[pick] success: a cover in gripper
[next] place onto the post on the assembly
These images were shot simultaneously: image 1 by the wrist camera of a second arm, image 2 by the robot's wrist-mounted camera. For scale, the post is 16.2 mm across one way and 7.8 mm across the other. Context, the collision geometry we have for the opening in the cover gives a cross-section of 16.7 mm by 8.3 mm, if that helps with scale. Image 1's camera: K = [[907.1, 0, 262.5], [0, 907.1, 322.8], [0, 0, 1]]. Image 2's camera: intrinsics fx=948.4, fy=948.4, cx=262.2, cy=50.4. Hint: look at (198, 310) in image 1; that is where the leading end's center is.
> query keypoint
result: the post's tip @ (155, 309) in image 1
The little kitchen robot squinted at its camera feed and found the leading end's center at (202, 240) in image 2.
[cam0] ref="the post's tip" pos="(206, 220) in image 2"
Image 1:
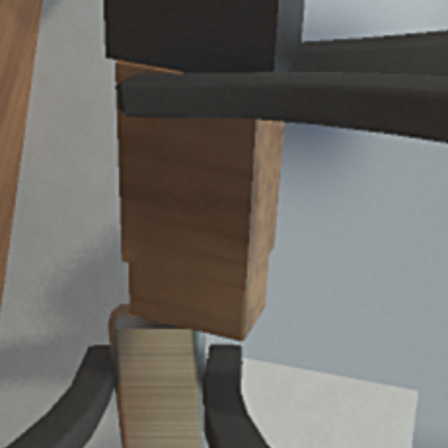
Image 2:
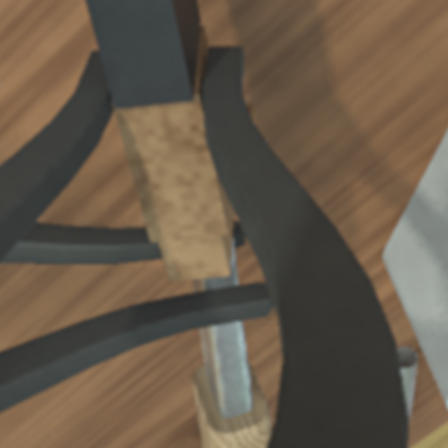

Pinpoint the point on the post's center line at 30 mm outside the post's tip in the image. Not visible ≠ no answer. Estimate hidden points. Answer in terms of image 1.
(141, 142)
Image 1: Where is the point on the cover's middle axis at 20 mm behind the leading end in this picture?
(200, 204)
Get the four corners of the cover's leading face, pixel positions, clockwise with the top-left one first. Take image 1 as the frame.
(157, 279), (266, 305), (243, 344), (127, 315)
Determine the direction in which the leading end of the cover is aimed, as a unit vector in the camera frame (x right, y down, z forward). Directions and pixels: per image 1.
[-0.06, 0.82, 0.58]
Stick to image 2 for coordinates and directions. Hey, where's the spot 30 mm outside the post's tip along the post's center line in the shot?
(189, 95)
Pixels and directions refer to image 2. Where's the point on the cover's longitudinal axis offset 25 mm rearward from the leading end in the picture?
(179, 143)
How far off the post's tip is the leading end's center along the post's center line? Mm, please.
1 mm
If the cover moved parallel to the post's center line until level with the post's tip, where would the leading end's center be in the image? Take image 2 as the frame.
(203, 245)
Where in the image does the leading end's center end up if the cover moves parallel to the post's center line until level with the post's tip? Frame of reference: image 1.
(198, 317)
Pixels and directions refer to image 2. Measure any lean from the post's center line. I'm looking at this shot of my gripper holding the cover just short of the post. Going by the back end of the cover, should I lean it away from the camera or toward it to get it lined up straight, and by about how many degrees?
Away from the camera, 5°
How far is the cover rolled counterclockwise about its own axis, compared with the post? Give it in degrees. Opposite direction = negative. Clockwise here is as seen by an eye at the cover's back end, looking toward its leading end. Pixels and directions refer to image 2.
-18
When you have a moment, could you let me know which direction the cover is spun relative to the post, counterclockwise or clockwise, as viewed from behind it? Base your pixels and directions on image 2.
Clockwise
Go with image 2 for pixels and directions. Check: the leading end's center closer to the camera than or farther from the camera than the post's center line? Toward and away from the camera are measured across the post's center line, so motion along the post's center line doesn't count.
Closer
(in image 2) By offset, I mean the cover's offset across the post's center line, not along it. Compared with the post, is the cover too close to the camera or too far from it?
Too close
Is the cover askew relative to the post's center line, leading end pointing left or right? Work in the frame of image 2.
Right
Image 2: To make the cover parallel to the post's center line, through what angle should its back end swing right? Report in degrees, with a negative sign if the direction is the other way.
4
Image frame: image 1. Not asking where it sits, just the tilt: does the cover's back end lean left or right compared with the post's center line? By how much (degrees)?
4° right
